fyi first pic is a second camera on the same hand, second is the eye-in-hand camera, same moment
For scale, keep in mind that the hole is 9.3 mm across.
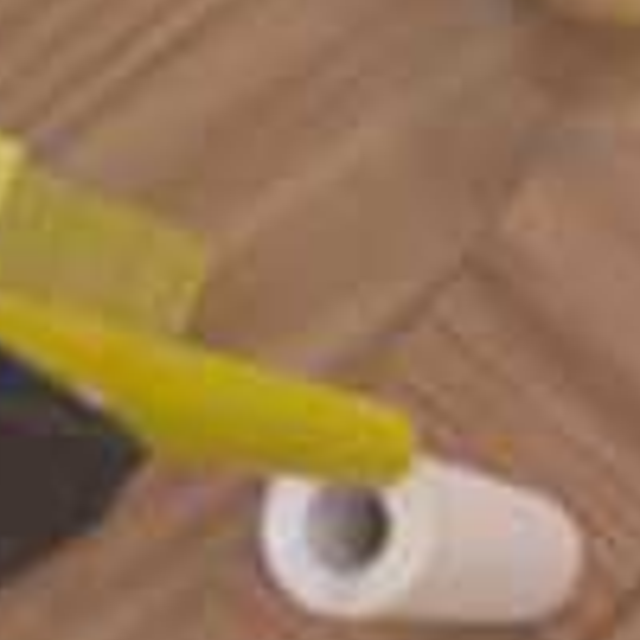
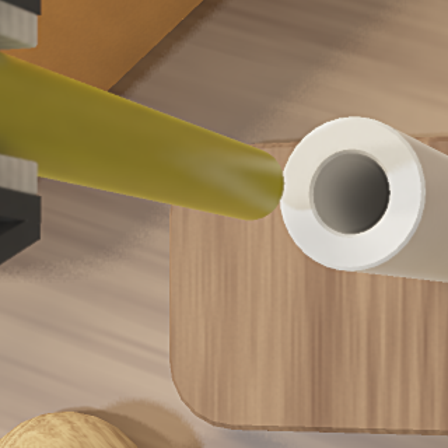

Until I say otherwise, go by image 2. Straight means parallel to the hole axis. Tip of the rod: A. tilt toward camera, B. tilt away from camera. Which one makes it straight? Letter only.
A
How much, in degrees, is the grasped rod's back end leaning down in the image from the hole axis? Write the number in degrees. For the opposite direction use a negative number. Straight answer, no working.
-1
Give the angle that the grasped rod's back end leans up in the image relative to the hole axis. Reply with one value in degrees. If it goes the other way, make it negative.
+1
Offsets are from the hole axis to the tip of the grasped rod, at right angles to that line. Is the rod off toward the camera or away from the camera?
away from the camera
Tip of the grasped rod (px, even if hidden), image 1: [381, 448]
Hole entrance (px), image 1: [343, 525]
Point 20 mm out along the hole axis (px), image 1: [246, 508]
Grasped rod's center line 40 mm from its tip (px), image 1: [130, 394]
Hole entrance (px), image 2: [350, 193]
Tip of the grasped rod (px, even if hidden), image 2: [252, 185]
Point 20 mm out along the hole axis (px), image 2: [281, 173]
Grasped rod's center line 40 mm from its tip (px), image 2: [64, 130]
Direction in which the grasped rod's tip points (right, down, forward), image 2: [0.22, 0.00, 0.98]
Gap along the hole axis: 0.0063 m
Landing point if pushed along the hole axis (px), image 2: [275, 190]
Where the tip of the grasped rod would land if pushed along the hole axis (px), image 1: [406, 456]
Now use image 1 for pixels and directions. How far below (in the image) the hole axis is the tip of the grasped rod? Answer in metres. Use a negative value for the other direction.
-0.0079
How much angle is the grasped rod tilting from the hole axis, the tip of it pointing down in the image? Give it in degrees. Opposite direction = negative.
-2
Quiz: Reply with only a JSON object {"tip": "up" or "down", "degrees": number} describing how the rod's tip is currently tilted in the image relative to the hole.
{"tip": "up", "degrees": 2}
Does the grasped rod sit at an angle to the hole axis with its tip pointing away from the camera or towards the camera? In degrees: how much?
Towards, 1 degree
